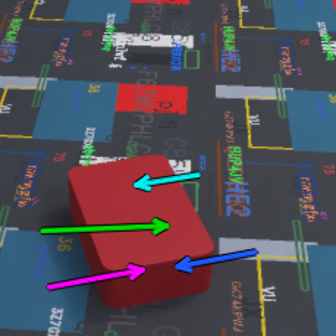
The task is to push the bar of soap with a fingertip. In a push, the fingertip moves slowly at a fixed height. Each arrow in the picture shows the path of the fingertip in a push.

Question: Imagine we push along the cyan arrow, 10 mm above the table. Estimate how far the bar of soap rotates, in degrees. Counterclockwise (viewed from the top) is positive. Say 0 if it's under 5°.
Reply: 18
